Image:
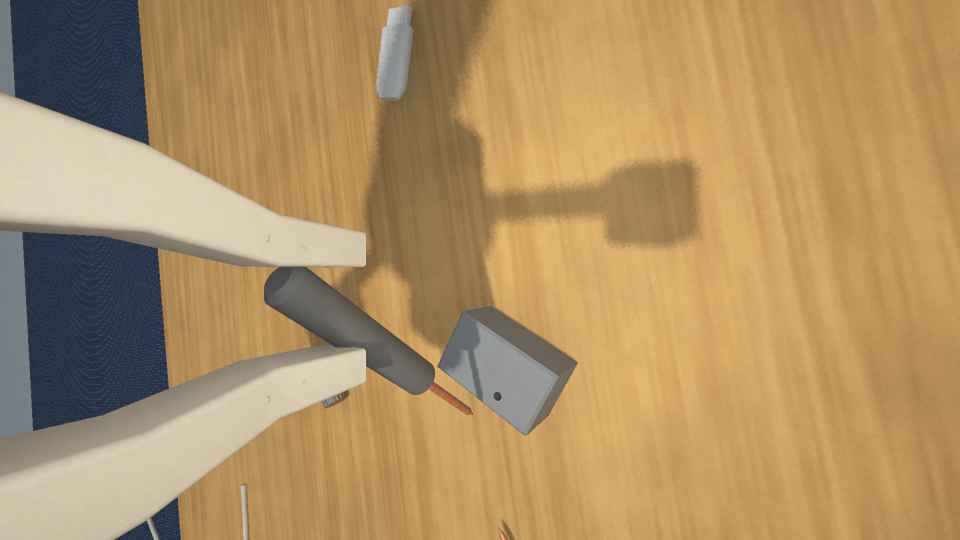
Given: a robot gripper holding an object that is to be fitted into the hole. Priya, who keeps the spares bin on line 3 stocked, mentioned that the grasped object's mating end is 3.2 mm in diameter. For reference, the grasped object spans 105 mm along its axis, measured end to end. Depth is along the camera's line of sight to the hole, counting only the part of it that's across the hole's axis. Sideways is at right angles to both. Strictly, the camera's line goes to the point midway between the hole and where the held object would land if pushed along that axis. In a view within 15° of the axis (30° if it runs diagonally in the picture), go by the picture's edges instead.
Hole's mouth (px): (497, 396)
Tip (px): (472, 414)
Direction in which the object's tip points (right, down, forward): [0.42, 0.56, 0.72]
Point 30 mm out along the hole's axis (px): (460, 418)
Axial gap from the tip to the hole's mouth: 11.0 mm
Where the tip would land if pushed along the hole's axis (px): (485, 406)

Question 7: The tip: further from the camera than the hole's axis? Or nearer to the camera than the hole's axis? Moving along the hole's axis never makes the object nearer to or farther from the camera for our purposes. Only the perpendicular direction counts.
Further

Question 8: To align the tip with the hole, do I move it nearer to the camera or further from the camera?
Nearer

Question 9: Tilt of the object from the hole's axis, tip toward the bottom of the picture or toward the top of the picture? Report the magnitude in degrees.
28 degrees down
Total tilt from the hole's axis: 34 degrees
